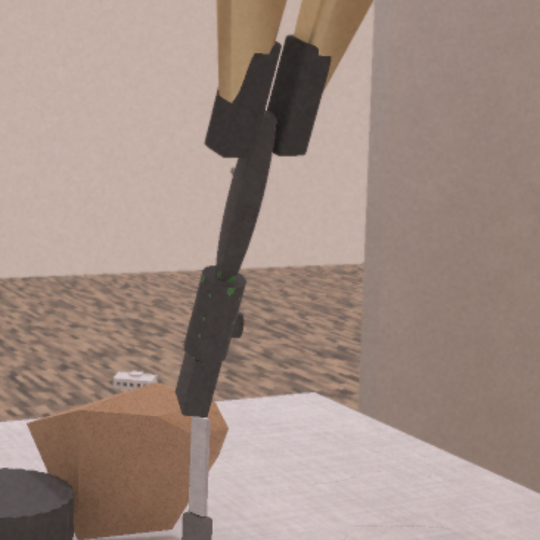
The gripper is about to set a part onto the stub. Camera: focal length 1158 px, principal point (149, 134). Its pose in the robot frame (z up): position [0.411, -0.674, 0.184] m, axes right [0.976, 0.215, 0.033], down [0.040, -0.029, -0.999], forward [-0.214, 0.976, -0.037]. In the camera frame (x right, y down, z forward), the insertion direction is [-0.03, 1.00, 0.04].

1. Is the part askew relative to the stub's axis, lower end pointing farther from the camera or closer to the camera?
farther
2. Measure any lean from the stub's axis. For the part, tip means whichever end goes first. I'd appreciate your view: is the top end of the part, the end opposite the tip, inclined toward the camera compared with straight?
Yes
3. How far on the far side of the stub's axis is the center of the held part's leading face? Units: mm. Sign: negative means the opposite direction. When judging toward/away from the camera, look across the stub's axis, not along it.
-26
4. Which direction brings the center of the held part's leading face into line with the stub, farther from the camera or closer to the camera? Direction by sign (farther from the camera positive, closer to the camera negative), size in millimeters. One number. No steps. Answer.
26
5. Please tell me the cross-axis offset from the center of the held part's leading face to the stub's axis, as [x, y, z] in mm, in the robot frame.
[-1.5, 26.4, 0.0]
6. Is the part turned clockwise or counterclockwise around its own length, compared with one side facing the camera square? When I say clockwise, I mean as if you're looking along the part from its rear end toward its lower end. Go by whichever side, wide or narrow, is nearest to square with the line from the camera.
counterclockwise
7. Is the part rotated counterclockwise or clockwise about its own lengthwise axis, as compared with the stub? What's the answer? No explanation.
clockwise
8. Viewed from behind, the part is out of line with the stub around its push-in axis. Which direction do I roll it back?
Counterclockwise
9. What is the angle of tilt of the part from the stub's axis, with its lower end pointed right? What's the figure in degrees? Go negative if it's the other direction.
-11
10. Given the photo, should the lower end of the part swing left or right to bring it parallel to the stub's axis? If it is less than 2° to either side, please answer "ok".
right
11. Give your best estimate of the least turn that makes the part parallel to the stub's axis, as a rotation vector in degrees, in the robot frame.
[-14, -14, 0]
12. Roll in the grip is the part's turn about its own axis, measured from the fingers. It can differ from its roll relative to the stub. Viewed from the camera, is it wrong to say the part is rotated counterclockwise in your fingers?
Yes
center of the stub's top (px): (201, 416)
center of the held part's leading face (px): (190, 404)
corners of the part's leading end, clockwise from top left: (174, 391), (199, 394), (207, 418), (181, 415)
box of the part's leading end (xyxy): [174, 391, 207, 418]
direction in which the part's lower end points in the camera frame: [-0.21, 0.93, 0.32]
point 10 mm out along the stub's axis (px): (202, 382)
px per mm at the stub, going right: 3.4
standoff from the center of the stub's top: 10 mm
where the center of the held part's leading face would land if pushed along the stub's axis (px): (189, 443)
